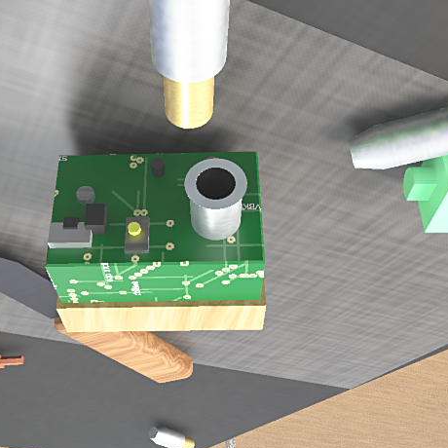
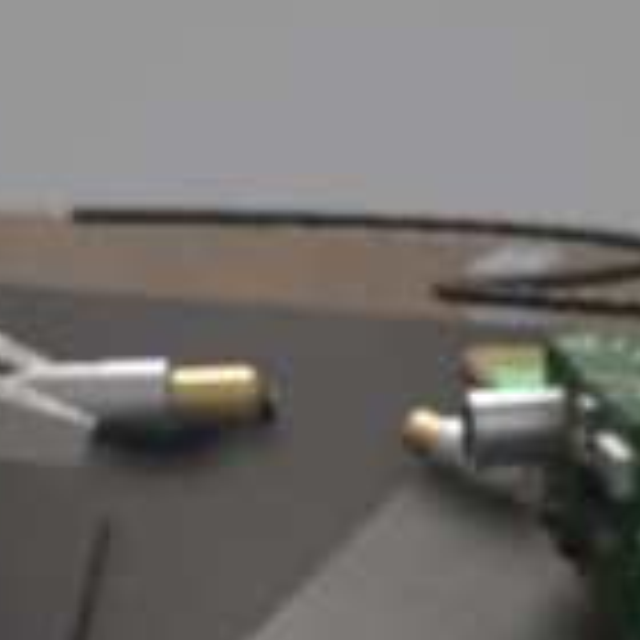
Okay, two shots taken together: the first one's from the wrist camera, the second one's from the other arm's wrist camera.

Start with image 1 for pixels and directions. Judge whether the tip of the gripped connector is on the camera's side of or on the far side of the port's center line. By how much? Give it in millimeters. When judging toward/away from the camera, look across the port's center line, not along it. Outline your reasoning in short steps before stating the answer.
Image 1: leading end at (188, 114), port at (215, 183)
Image 2: leading end at (258, 397), port at (468, 432)
Let g be the gap along the axis, d the offset away from image 1's camera, and s the offset to the right in image 1
s ≈ -5.0 mm
In image 1 it looks 12.2 mm out along the axis: 0.58 g + 0.81 d + 0.02 s = 12.2
In image 2 it looks 31.6 mm out along the axis: 0.98 g + 0.05 d + 0.18 s = 31.6
Solving: g = 33.6 mm, d = -8.9 mm
Final answer: 8.9 mm to the camera's side
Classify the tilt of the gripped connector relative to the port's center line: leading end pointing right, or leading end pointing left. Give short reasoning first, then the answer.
Leading end at (188, 114)
20 mm back along its center line: (188, 25)
If it were straight, that would be at (184, 25)
The difference has a component of 4.6 px right
At about 6.62 px/mm, that's 4.6 / 6.62 = 0.7 mm
Its back end leans asin(0.7 / 20) = 2° that way, so its leading end points left
Final answer: Left
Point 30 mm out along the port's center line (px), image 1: (215, 90)
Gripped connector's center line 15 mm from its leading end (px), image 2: (160, 401)
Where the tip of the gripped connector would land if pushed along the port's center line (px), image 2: (474, 385)
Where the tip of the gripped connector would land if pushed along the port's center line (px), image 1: (194, 217)
